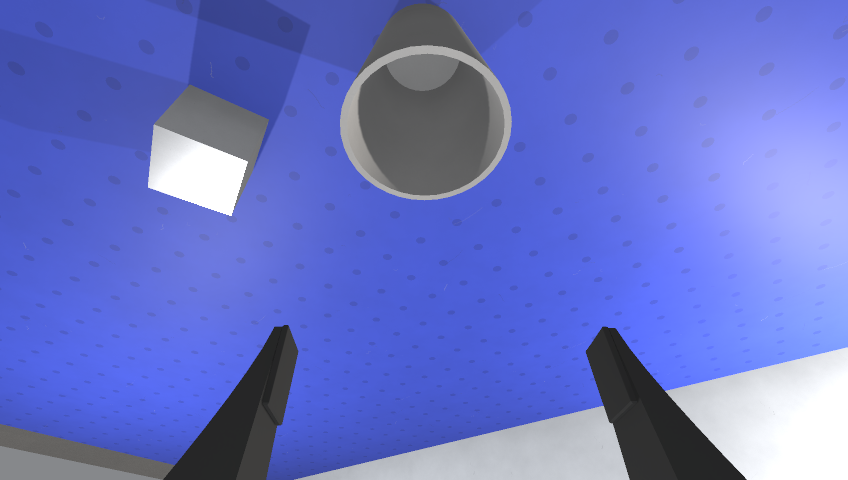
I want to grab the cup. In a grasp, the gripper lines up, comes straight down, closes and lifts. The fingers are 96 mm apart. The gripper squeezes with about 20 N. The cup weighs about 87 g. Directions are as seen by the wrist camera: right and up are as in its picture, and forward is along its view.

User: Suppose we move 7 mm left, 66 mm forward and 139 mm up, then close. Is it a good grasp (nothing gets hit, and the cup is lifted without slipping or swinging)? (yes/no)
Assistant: no

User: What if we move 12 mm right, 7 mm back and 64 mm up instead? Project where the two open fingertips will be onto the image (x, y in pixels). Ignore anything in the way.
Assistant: [326, 129] and [641, 137]

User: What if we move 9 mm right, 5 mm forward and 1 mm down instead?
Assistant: [325, 337] and [612, 337]

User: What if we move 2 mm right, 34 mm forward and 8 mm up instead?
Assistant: [328, 296] and [563, 297]

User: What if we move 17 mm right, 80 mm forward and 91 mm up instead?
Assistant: [378, 124] and [559, 129]

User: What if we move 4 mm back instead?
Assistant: [289, 342] and [598, 342]

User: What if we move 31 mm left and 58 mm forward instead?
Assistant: [267, 306] and [473, 308]

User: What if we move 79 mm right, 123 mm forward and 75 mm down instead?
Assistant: [484, 408] and [634, 407]
